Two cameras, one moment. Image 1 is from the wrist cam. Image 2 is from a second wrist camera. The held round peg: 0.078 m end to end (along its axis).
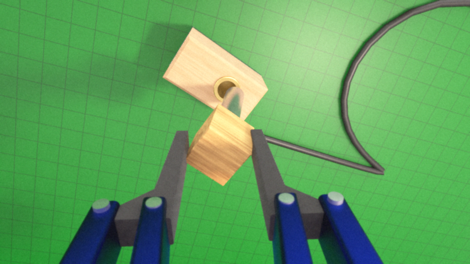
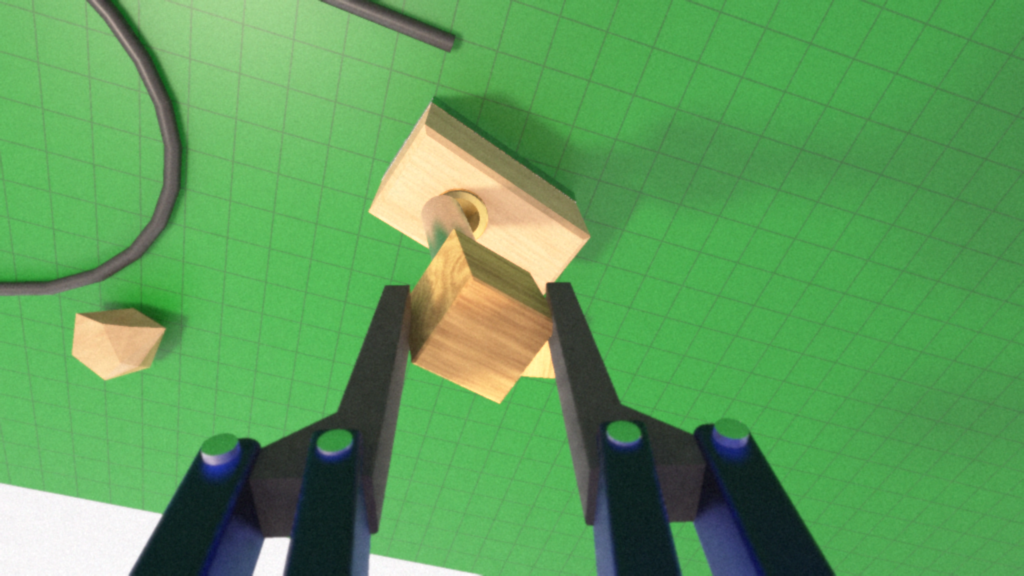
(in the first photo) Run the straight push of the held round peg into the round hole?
No. Swing the held round peg's back end 9° to the right, pivoting on its tip. Shift the held round peg 4.7 mm to the left and 3.2 mm toward the viewer. Then guide it straight in.
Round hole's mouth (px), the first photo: [227, 90]
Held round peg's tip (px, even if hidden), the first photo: [235, 95]
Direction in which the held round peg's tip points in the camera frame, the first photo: [0.10, -0.46, 0.88]
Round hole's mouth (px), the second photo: [458, 218]
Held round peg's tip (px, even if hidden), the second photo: [441, 213]
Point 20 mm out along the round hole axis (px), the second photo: [457, 243]
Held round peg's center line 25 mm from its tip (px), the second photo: [452, 243]
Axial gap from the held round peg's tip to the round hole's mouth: 2.2 mm
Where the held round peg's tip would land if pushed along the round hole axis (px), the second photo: [441, 210]
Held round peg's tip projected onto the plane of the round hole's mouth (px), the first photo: [234, 93]
